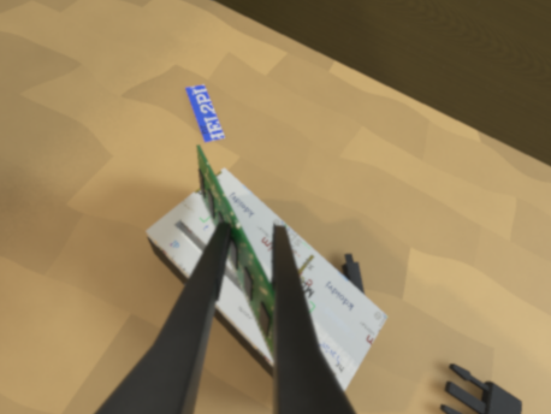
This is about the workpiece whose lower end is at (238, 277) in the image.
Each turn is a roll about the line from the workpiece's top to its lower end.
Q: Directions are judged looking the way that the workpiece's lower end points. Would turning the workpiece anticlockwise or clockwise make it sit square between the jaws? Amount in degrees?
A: 27 deg clockwise
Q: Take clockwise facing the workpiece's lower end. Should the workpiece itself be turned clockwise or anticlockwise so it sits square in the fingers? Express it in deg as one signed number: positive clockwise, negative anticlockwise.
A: -27
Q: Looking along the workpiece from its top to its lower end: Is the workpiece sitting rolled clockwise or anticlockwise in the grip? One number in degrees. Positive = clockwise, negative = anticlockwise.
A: -27
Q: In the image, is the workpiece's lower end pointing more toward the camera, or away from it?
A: away
